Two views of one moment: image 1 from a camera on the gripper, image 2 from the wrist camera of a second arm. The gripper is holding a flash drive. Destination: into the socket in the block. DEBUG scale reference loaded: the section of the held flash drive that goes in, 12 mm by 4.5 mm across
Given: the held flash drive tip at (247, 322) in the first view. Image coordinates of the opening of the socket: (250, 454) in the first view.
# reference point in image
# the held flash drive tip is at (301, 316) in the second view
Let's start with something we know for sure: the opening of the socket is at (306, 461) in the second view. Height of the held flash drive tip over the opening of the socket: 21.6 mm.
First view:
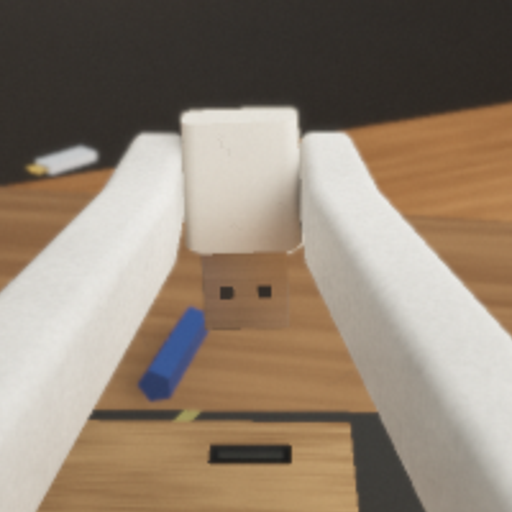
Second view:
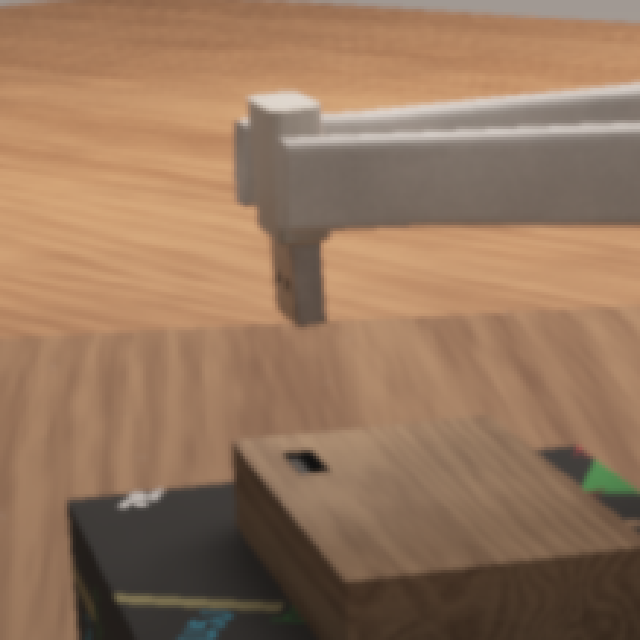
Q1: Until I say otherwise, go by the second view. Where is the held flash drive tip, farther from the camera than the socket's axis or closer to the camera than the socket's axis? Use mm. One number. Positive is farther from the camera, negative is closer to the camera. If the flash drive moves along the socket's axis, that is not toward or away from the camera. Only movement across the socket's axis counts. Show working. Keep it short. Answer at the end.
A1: The second view: bottom at (301, 316), socket at (306, 461)
The first view: bottom at (247, 322), socket at (250, 454)
Let g be the gap along the axis, d the offset away from the second view's camera, and s the offset to the right in the second view
s ≈ 0.1 mm
In the second view it looks 20.8 mm out along the axis: 0.96 g + 0.28 d = 20.8
In the first view it looks 0.0 mm across the axis (right is positive): 0.96 d - 0.28 s = 0.0
Solving: g = 21.7 mm, d = 0.0 mm
Answer: 0.0

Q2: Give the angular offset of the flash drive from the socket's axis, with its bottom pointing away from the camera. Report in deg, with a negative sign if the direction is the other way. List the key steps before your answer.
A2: If it were straight, the flash drive would be seen about 77° from end-on
It's seen about 76° from end-on
Its rear end leans 77 - 76 = 1° closer to the camera, so its bottom points farther from the camera
Answer: 1

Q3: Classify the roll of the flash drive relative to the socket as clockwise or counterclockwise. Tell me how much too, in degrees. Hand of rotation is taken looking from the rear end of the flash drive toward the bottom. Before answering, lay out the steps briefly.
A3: Across its bottom, its midline runs from (286, 319) to (316, 314)
Matched to the socket, that would run from (286, 318) to (316, 314)
So it's rolled about 2° counterclockwise
Answer: 2 degrees counterclockwise
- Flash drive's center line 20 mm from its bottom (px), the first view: (242, 189)
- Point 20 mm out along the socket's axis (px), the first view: (247, 332)
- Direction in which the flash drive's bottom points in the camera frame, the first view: [0.03, 0.98, 0.21]
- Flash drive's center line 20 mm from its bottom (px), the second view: (289, 177)
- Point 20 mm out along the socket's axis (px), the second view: (301, 327)
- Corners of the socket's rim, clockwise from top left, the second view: (281, 452), (312, 449), (332, 471), (300, 474)
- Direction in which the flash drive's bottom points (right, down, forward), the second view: [0.08, 0.91, 0.40]
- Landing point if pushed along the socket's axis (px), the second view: (306, 461)
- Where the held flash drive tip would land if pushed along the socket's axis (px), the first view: (250, 454)
